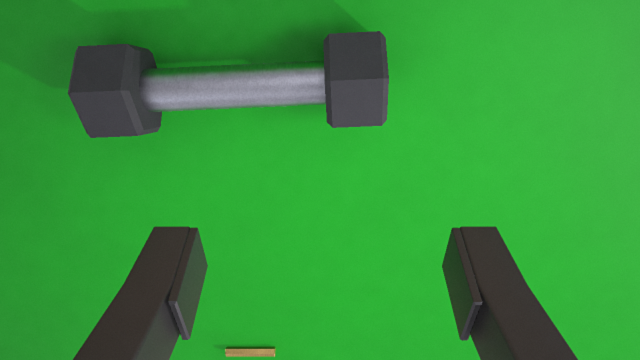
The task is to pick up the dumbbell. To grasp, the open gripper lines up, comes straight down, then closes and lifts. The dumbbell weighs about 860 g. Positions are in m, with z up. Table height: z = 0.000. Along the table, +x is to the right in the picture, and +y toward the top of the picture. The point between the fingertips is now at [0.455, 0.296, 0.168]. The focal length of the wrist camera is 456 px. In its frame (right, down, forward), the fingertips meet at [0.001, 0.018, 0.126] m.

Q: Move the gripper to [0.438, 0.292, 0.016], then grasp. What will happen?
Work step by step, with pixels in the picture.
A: Open fingertips: [231, 34] and [356, 34]
Their height above the table: 0.016 m
Way in: a finger hits the dumbbell at [382, 74].
Answer: A finger hits the dumbbell on the way in.
